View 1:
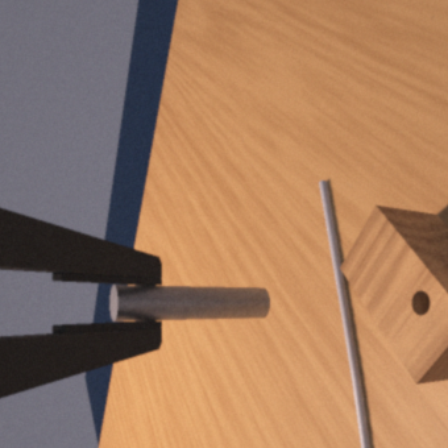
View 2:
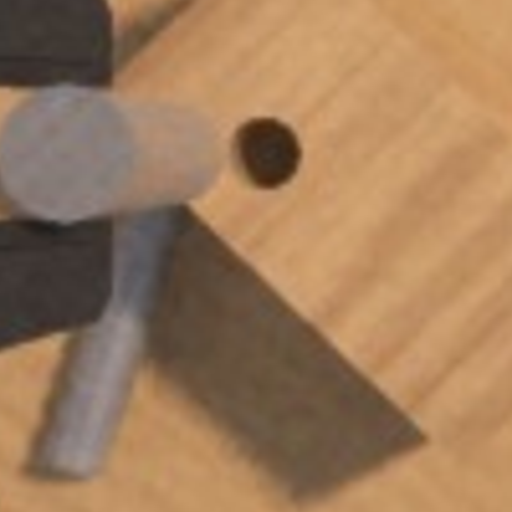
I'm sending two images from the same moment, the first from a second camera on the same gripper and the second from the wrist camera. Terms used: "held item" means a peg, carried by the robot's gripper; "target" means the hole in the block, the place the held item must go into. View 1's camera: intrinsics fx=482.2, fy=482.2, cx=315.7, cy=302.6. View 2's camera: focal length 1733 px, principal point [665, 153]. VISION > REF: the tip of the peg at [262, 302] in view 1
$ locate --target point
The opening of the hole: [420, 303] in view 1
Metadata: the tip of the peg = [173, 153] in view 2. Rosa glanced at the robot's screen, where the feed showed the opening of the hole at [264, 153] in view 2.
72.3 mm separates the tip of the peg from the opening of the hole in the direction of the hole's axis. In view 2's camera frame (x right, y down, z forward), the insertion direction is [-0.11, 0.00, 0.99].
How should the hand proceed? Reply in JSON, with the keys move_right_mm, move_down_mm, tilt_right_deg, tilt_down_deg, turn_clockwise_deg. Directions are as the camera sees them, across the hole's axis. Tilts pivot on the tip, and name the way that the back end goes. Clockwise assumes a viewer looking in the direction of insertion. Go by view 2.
{"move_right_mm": 0.1, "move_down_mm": 0.0, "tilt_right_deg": 0, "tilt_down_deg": 0, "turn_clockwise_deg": 0}
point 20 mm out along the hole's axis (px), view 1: [384, 303]
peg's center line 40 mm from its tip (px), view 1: [133, 303]
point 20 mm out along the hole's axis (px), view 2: [245, 153]
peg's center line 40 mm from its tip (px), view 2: [81, 153]
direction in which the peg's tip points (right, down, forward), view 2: [-0.11, 0.00, 0.99]
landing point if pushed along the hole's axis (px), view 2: [263, 153]
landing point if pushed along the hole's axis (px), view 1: [420, 302]
